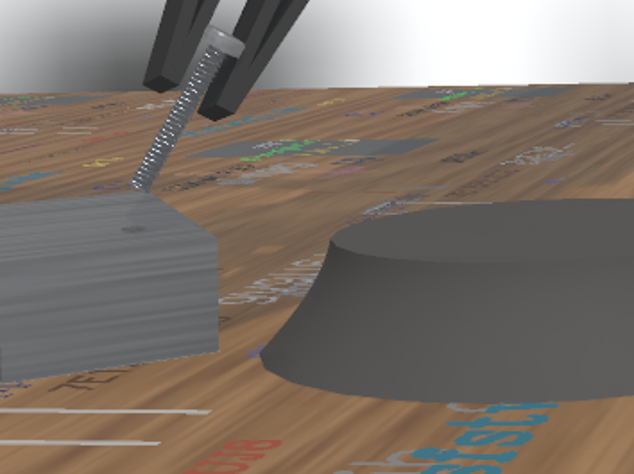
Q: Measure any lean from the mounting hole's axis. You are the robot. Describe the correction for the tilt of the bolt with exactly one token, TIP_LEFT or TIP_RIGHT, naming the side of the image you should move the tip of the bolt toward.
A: TIP_RIGHT
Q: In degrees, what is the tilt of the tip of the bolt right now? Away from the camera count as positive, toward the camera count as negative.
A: -4.1°
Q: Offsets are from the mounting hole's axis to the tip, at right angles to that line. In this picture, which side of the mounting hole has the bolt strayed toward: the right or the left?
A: It has strayed toward the right.
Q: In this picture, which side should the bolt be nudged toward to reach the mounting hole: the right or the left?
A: It should be nudged toward the left.
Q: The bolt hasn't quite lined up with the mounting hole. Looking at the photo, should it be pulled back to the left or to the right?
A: It should be pulled back to the left.
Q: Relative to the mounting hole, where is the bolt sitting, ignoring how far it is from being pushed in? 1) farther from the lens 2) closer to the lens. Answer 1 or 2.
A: 2
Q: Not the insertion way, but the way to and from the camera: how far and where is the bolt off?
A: 3.8 mm too close to the camera
